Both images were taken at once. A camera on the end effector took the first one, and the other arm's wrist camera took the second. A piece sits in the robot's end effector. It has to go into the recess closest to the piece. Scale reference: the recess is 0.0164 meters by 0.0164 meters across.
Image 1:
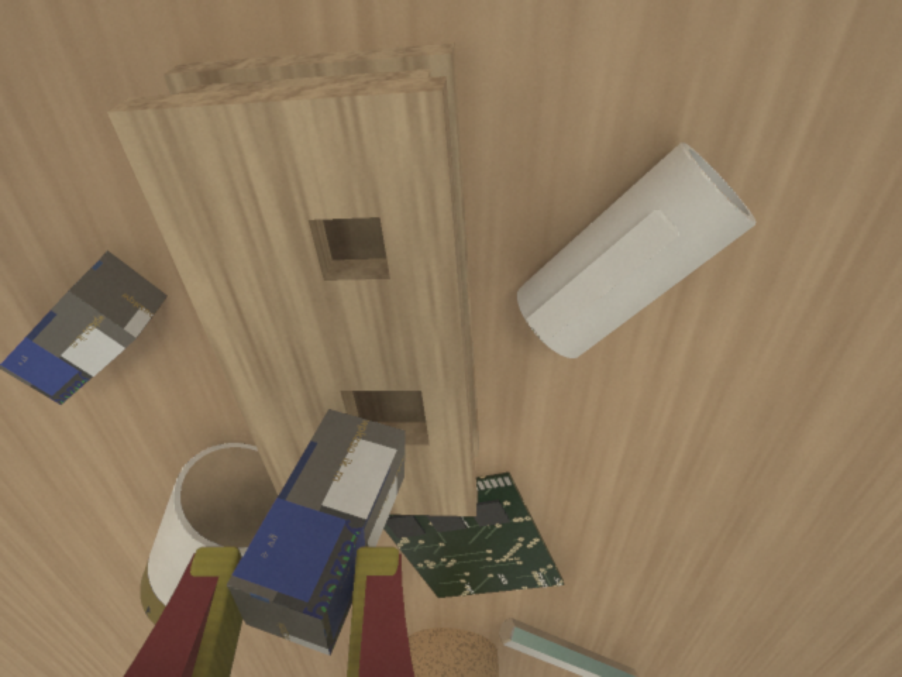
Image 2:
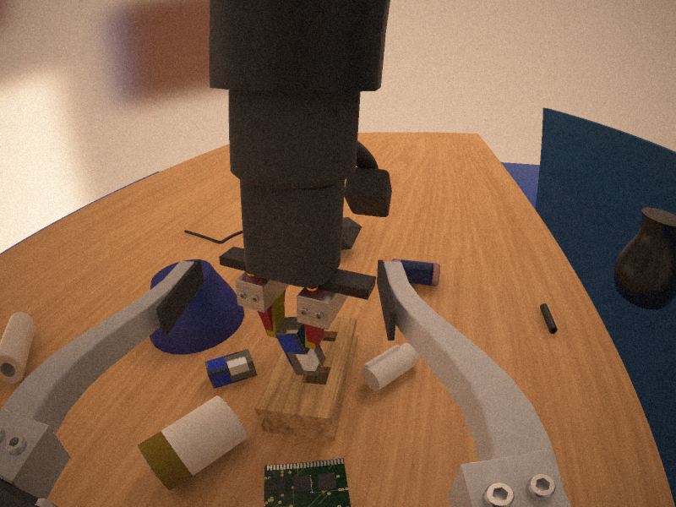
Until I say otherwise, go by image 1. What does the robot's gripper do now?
Tilt the piece's rear end 11.6 degrees right and 5.3 degrees toward the camera, pivoting on its tip. Turn it 8.6 degrees counterclockwise, as seen from its rear end. Move the piece 2.6 mm right and 0.5 mm toward the camera. Then push it straight in.
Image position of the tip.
[368, 443]
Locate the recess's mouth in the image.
[386, 418]
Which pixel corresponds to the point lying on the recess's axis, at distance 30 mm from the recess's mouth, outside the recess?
[359, 553]
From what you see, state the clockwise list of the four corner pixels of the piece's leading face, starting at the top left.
[329, 408], [405, 430], [404, 476], [335, 455]
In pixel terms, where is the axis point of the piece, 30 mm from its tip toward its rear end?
[297, 587]
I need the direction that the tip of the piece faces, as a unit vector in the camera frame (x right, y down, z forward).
[0.30, -0.66, 0.69]
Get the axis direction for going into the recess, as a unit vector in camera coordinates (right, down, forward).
[0.08, -0.65, 0.76]
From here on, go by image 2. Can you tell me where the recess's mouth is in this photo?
[316, 374]
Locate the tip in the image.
[311, 366]
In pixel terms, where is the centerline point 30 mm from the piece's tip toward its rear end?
[294, 332]
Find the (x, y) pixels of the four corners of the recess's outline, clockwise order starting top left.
[307, 365], [331, 367], [325, 384], [300, 382]
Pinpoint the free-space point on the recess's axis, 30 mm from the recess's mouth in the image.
[310, 340]
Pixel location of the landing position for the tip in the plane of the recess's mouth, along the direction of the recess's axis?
[312, 374]
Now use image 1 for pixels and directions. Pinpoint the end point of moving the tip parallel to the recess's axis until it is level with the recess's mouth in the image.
[373, 418]
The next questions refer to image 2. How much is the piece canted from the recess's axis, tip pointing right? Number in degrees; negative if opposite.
12.4
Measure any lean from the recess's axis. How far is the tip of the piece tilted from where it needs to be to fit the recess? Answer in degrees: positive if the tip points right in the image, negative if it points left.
+12.4°
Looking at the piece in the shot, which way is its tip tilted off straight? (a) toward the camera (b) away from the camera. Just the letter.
a
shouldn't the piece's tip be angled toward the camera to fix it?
no
